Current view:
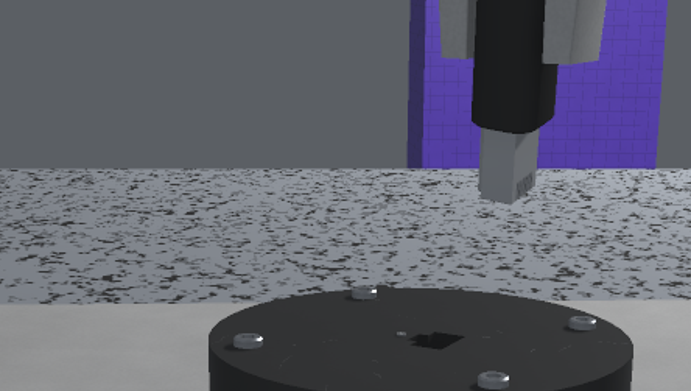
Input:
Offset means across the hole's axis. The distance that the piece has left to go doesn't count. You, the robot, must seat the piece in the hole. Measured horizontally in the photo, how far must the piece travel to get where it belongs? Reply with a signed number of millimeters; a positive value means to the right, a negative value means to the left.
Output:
-13.3 mm
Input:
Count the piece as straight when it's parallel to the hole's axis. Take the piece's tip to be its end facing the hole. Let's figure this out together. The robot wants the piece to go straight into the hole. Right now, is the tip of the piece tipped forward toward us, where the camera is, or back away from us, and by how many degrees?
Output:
Back away from us, 13 degrees.
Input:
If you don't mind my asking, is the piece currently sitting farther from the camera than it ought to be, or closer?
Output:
closer
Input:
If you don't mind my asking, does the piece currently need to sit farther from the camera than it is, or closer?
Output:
farther
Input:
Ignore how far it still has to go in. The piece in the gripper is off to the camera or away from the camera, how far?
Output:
To the camera, 5.7 mm.
